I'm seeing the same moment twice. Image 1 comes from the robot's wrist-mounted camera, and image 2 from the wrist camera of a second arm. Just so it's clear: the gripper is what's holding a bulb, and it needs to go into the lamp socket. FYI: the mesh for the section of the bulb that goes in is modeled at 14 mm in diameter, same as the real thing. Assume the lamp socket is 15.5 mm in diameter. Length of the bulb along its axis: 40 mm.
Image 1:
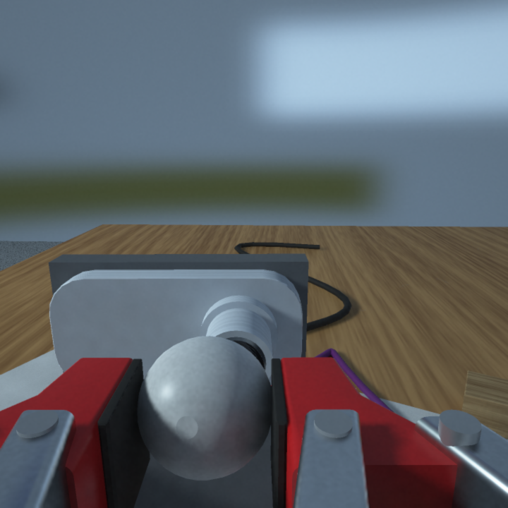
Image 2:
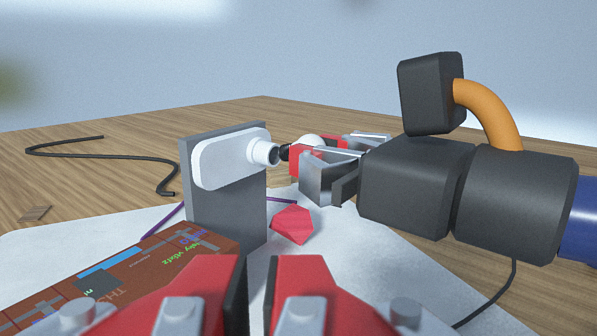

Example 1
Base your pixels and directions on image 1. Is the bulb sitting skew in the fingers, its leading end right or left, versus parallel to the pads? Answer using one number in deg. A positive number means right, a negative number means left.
8

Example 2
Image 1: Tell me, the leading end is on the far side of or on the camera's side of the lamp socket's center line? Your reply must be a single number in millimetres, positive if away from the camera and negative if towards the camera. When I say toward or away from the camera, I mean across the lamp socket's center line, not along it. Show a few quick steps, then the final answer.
Image 1: leading end at (236, 368), lamp socket at (236, 364)
Image 2: leading end at (284, 153), lamp socket at (275, 155)
Let g be the gap along the axis, d the offset away from image 1's camera, and s the offset to the right in image 1
s ≈ 0.2 mm
In image 1 it looks 1.0 mm out along the axis: 0.49 g + 0.87 d = 1.0
In image 2 it looks 6.4 mm out along the axis: 0.79 g + 0.19 d + 0.58 s = 6.4
Solving: g = 8.9 mm, d = -3.9 mm
Answer: -3.9

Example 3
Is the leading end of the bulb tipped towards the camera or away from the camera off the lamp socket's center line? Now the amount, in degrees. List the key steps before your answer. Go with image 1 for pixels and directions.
Leading end at (236, 368)
30 mm back along its center line: (204, 406)
If it were straight, that would be at (228, 461)
The difference has a component of 45.6 px towards the camera
At about 5.12 px/mm, that's 45.6 / 5.12 = 8.9 mm
Its back end leans asin(8.9 / 30) = 17° that way, so its leading end points away from the camera
Answer: away, 17°
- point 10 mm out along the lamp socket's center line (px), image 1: (234, 385)
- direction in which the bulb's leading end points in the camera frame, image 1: [0.14, 0.06, 0.99]
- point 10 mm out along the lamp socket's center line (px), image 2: (284, 158)
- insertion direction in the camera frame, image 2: [-0.80, -0.23, 0.55]
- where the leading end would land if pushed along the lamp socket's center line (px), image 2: (275, 150)
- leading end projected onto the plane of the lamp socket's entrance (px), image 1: (238, 350)
